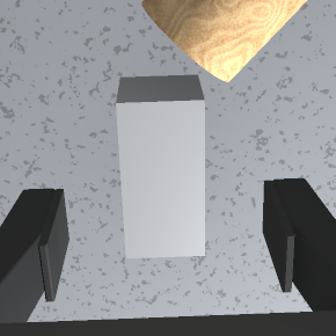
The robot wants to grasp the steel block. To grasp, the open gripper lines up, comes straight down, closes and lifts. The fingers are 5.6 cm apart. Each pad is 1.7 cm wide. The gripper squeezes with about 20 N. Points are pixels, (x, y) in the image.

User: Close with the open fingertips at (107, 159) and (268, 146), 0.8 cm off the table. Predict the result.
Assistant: It's held firmly, and lifts cleanly.
